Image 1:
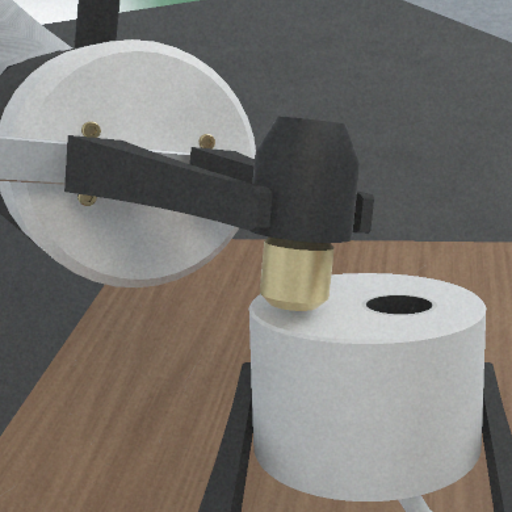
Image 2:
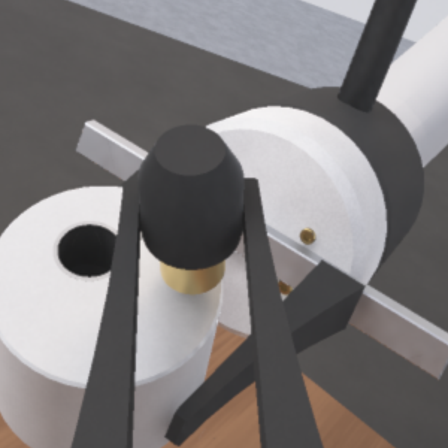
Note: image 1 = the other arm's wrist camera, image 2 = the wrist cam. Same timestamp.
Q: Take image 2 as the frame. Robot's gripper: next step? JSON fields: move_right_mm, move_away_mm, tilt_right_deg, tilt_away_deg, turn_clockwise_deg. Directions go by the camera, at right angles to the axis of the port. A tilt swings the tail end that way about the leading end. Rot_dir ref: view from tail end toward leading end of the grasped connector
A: {"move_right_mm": -22.1, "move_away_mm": 4.2, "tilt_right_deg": 7, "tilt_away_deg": 0, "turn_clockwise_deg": 0}
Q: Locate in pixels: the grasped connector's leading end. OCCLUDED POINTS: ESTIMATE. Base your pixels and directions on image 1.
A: (293, 304)
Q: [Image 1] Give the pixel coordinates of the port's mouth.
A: (399, 304)
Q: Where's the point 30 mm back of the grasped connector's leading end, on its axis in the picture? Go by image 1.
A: (308, 150)
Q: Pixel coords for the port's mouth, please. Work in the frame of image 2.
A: (89, 250)
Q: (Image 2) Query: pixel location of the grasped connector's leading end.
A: (192, 272)
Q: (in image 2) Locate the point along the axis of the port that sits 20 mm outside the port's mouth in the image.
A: (93, 186)
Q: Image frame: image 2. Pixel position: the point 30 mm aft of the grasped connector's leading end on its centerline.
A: (190, 171)
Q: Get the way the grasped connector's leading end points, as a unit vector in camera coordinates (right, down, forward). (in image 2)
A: [0.03, 0.81, 0.59]
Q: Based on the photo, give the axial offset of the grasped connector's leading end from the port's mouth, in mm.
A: 2.3 mm
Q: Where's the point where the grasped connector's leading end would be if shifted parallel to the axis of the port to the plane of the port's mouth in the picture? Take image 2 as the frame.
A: (191, 279)
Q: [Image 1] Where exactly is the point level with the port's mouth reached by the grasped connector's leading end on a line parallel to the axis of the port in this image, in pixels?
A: (293, 316)
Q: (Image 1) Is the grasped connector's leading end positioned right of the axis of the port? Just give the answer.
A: no
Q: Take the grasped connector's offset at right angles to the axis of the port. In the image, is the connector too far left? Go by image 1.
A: Yes
